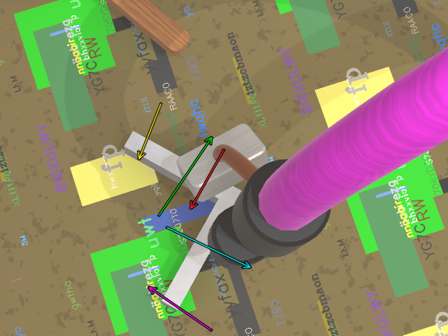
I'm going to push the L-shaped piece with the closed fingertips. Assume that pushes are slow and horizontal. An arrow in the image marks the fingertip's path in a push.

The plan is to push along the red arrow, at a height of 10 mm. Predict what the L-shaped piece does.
It slides along with almost no turn.

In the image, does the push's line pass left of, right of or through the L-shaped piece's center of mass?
Through it

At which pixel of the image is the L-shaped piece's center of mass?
(189, 211)

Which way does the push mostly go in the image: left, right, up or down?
down
